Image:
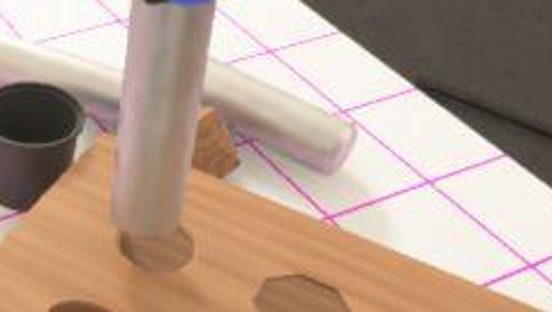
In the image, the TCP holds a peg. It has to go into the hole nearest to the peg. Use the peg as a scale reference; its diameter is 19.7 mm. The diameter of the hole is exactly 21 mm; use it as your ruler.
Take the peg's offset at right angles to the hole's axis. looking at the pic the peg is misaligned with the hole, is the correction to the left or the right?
to the right
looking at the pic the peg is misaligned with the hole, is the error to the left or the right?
to the left
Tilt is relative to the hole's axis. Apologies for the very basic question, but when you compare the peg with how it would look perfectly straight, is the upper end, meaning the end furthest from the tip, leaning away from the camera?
Yes
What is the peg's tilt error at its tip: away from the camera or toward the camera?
The tip is off by 5° toward the camera.
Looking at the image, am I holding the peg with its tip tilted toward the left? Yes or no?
No
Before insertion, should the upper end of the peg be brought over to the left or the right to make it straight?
right
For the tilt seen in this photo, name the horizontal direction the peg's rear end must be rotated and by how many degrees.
Right, 3°
